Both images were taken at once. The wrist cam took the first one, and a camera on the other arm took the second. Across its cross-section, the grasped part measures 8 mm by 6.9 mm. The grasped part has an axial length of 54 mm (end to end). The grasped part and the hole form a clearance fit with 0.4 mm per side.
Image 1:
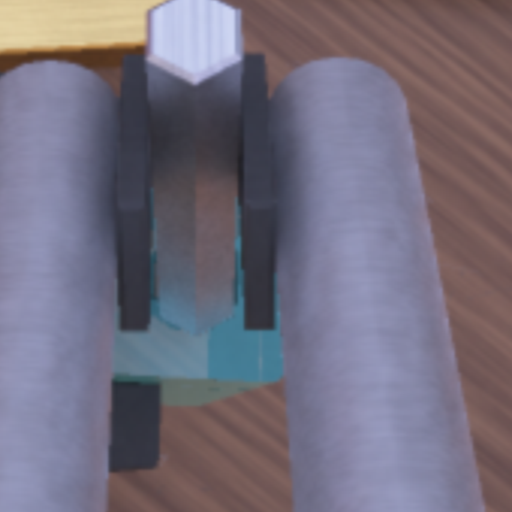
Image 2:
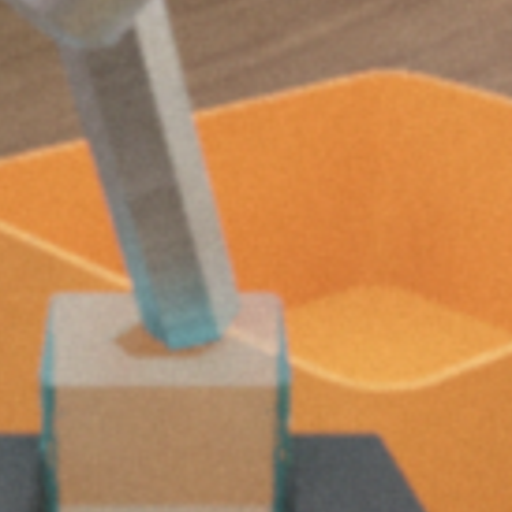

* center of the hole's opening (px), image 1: (195, 275)
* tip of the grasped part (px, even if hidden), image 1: (195, 297)
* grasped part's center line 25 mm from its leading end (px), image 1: (195, 193)
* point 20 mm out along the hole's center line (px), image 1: (239, 247)
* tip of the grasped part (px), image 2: (194, 324)
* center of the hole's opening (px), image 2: (165, 336)
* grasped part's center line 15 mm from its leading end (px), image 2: (148, 163)
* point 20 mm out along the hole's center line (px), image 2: (165, 89)
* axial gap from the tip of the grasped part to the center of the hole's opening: 0.11 cm
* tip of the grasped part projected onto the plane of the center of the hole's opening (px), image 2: (194, 337)
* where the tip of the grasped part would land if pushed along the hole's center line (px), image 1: (193, 299)
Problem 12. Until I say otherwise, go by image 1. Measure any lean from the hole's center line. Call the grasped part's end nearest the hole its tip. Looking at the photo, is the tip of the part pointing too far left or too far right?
It's pointing too far right.
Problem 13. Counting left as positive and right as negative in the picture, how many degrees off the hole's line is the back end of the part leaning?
11°
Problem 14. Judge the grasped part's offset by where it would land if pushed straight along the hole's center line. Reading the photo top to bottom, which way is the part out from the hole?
Toward the bottom
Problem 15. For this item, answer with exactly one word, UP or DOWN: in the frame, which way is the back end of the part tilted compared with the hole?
UP
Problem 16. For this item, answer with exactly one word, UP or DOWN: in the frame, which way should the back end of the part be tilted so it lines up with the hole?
DOWN
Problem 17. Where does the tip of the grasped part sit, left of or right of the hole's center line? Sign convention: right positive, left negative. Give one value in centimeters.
-0.02
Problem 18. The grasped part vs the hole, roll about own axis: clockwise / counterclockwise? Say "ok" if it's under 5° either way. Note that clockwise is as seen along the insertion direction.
ok
